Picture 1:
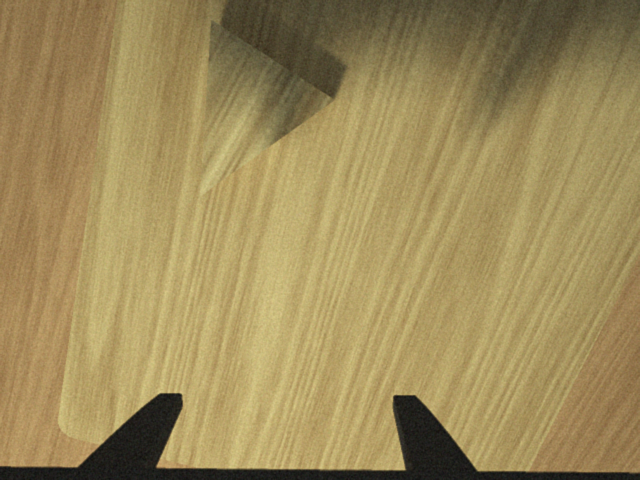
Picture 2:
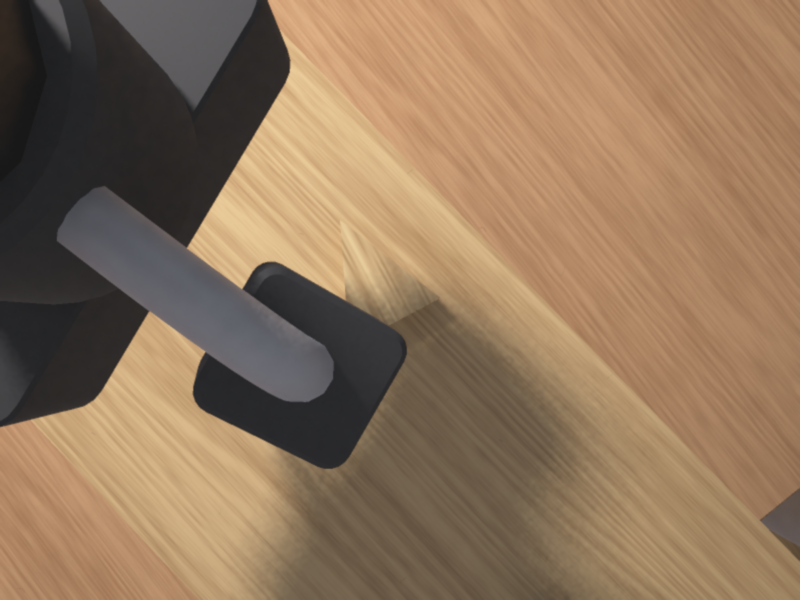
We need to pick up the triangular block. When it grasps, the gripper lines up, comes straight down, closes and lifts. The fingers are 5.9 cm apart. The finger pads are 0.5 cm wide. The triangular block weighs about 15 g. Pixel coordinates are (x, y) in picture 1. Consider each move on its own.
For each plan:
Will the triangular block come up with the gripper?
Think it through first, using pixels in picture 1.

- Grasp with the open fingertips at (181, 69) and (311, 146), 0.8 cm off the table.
Way in: clear.
The fingers overlap it by 0.7 cm from their tips.
Width at the pads: 3.6 cm
Once gripped, the pads press on it about 25° from head-on.
Weight: about 15 g
Center of mass: (251, 108), 0.1 cm horizontally from the middle of where it's gripped
The pads can hold that.
Answer: Yes

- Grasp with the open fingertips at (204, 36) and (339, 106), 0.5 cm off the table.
Way in: clear.
The fingers overlap it by 1.0 cm from their tips.
Width at the pads: 5.1 cm
Once gripped, the pads press on it about 10° from head-on.
Weight: about 15 g
Center of mass: (251, 108), 1.9 cm horizontally from the middle of where it's gripped
The pads can hold that.
Answer: Yes

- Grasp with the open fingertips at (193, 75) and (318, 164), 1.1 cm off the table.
Way in: clear.
The fingers overlap it by 0.4 cm from their tips.
Width at the pads: 3.5 cm
Once gripped, the pads press on it about 25° from head-on.
Weight: about 15 g
Center of mass: (251, 108), 0.2 cm horizontally from the middle of where it's gripped
The pads can hold that.
Answer: Yes

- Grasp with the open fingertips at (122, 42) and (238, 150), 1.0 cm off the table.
Way in: a finger hits the triangular block at (248, 155).
Answer: No

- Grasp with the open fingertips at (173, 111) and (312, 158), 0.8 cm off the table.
Way in: clear.
The fingers overlap it by 0.7 cm from their tips.
Width at the pads: 2.8 cm
Once gripped, the pads press on it about 25° from head-on.
Weight: about 15 g
Center of mass: (251, 108), 1.1 cm horizontally from the middle of where it's gripped
The pads can hold that.
Answer: Yes

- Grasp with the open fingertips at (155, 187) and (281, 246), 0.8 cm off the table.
Way in: clear.
Between the pads: nothing. They close 0.4 cm to the side of it.
Answer: No

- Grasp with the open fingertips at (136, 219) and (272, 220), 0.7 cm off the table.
Way in: clear.
Between the pads: nothing. They close 0.9 cm to the side of it.
Answer: No
